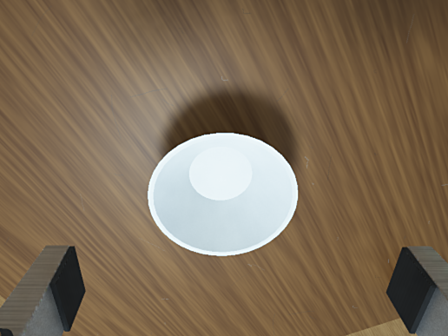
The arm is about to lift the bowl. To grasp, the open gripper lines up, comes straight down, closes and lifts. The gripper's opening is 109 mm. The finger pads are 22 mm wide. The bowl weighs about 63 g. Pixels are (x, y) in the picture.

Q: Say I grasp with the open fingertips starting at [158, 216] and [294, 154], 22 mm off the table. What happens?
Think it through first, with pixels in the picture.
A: Way in: clear.
The fingers overlap it by 14 mm from their tips.
Width at the pads: 98 mm
Once gripped, the pads press on it head-on.
Weight: about 63 g
Center of mass: [221, 183], 2 mm horizontally from the middle of where it's gripped
The pads can hold that.
Answer: It's held firmly, and lifts cleanly.
